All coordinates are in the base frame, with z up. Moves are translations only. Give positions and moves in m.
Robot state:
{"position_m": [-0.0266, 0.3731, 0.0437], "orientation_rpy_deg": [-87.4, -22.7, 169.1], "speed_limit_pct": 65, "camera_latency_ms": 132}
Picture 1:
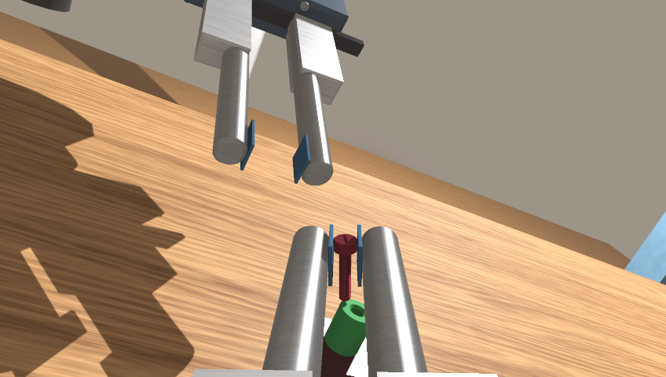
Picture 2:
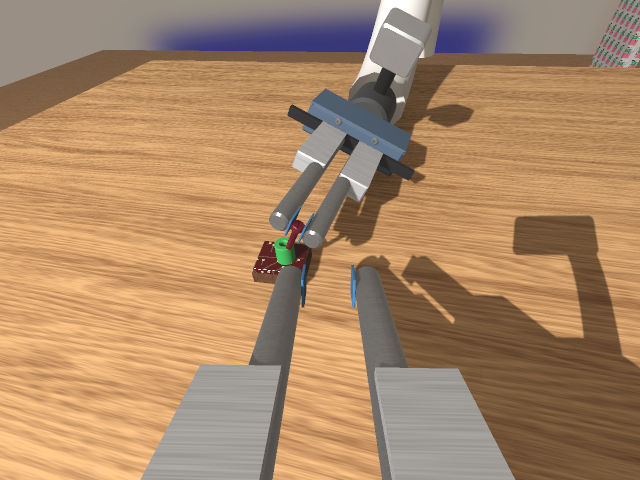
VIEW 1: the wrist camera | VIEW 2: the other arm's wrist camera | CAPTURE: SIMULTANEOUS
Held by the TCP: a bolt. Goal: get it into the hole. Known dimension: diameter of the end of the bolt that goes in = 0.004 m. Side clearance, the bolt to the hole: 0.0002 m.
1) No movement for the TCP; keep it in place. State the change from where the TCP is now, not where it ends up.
[0.0000, 0.0000, 0.0000]
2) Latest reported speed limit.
65%
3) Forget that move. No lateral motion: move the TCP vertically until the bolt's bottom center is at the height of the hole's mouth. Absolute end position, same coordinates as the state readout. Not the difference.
[-0.0266, 0.3731, 0.0428]
